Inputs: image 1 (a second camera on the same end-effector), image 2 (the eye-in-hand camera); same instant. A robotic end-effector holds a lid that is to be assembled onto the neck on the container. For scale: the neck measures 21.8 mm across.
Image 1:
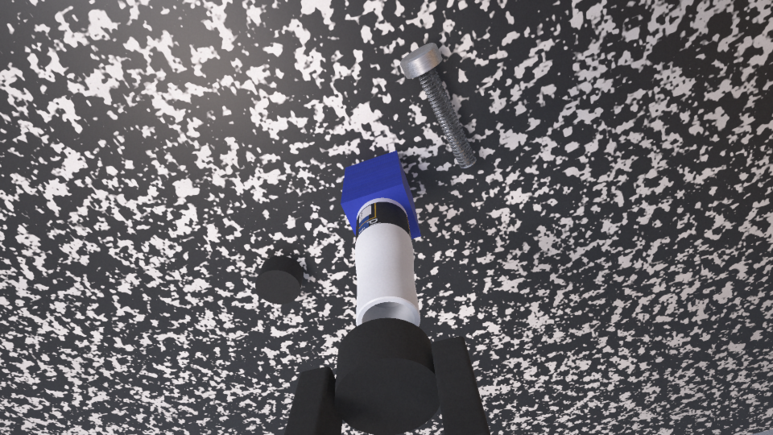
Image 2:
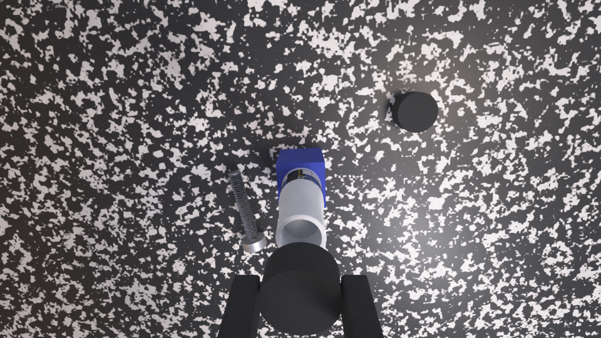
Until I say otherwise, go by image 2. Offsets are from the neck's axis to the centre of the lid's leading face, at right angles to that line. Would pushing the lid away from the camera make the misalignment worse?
Yes

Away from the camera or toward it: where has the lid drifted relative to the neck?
Away from it
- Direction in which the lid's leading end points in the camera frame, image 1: [-0.06, -0.42, 0.91]
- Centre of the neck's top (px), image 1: (388, 321)
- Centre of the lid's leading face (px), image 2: (301, 273)
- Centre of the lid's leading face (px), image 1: (385, 355)
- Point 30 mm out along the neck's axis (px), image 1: (393, 403)
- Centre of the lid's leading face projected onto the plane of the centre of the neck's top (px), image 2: (302, 248)

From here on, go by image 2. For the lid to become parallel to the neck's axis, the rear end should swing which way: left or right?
Right

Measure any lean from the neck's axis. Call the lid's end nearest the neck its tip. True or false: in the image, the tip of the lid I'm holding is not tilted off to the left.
True
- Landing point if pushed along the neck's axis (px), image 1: (383, 312)
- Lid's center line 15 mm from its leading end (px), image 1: (388, 398)
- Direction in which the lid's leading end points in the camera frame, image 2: [0.05, -0.36, 0.93]
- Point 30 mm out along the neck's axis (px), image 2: (300, 283)

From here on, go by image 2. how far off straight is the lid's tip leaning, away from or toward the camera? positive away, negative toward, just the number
-5°

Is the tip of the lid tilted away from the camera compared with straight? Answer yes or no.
no
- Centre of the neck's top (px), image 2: (301, 238)
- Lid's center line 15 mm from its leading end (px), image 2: (299, 304)
